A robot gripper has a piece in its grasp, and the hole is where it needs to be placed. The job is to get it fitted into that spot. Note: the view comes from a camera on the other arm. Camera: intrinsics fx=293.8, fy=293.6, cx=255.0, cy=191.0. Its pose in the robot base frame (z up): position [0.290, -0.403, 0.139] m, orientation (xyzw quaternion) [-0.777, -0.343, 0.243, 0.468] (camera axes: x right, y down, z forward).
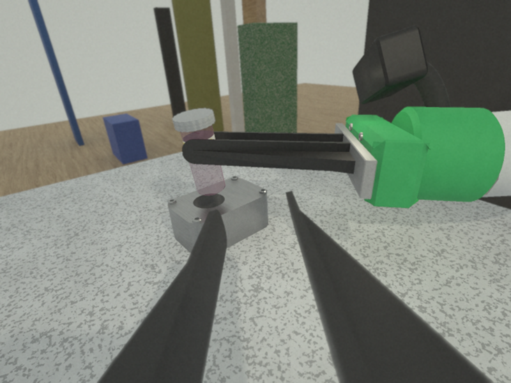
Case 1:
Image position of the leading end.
[211, 188]

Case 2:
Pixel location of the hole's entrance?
[209, 200]

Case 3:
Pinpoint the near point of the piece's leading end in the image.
[212, 195]

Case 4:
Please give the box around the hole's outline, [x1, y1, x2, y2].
[193, 193, 224, 208]

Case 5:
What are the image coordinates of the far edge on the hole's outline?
[208, 193]

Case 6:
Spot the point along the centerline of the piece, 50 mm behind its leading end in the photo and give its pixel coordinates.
[196, 128]

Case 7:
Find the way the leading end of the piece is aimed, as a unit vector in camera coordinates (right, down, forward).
[0.14, 0.84, 0.52]

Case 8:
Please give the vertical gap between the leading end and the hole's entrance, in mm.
9.6 mm

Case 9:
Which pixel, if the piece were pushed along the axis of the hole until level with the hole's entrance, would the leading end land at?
[213, 199]

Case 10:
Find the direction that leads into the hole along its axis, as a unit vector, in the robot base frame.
[0.00, 0.00, -1.00]

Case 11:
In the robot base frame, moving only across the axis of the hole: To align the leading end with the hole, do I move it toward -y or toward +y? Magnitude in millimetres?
-y, 3.6 mm

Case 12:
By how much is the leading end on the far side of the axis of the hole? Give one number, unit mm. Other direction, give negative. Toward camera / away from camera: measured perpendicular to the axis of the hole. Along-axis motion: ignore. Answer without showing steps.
1.3

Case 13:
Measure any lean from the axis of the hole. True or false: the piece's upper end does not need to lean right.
false

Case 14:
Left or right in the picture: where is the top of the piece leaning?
Left

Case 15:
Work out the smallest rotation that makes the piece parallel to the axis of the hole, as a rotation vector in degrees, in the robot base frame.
[-7, -1, 0]
